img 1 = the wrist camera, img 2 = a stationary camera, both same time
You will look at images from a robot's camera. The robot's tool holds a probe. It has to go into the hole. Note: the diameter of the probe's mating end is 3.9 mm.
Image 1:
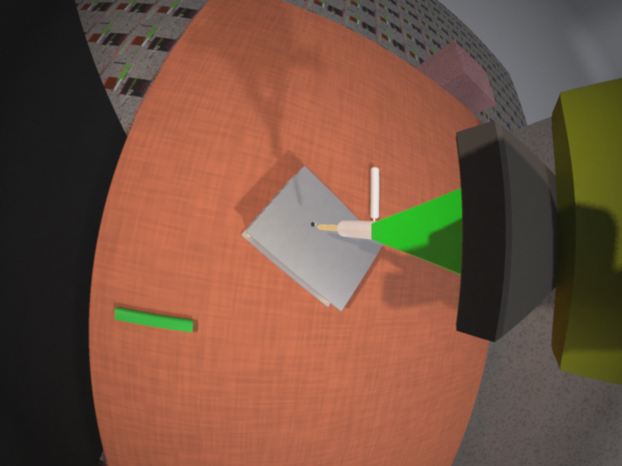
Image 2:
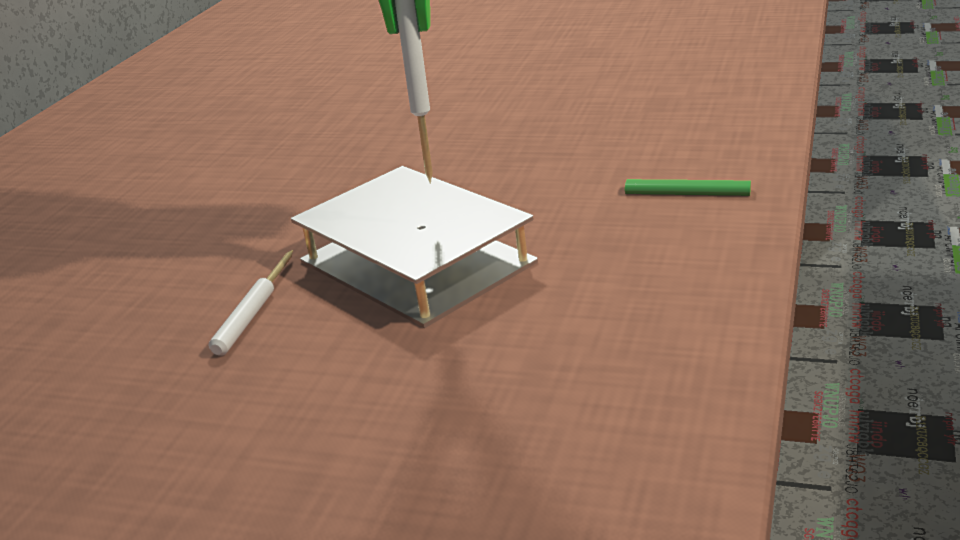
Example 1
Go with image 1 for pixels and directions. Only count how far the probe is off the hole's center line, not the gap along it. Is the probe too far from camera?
No
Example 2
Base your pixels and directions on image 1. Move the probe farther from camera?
Yes
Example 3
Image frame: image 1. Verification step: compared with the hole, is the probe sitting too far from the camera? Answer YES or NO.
NO
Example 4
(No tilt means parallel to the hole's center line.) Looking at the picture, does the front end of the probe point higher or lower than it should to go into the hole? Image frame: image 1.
higher
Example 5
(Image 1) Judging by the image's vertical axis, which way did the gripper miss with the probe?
Down
